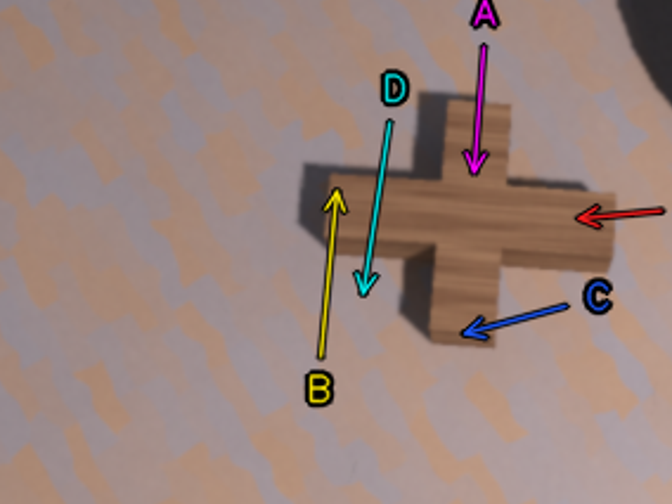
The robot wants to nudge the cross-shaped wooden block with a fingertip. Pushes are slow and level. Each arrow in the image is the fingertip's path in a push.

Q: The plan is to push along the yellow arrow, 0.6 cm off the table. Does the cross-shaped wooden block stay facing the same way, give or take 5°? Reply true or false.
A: false
